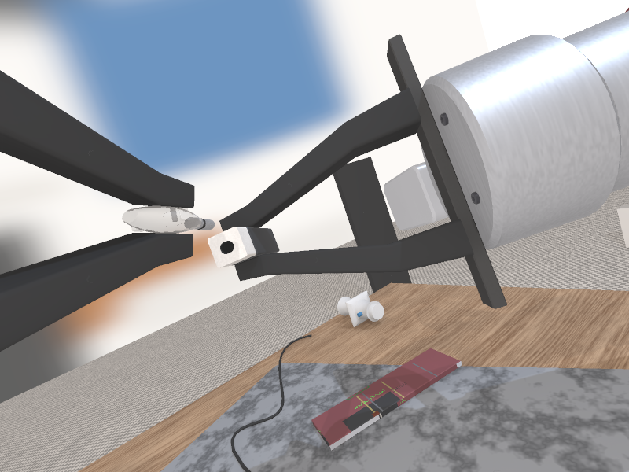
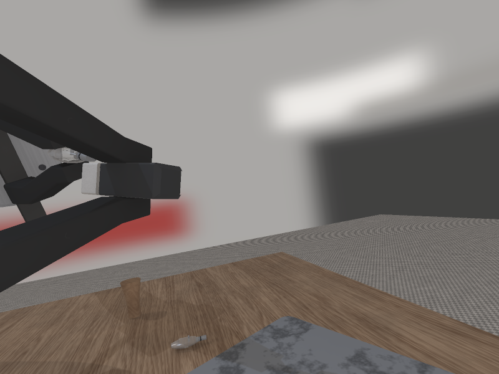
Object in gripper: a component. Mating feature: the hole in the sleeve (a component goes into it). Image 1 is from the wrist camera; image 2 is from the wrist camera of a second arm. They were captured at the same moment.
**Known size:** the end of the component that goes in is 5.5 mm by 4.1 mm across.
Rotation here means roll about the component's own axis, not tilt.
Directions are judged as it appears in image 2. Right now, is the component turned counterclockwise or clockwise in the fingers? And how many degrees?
20.3° clockwise

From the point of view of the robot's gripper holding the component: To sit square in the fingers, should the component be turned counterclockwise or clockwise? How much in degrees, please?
20.3° clockwise

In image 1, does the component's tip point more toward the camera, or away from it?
away

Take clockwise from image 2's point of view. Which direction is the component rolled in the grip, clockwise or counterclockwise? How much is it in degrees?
20.3° clockwise
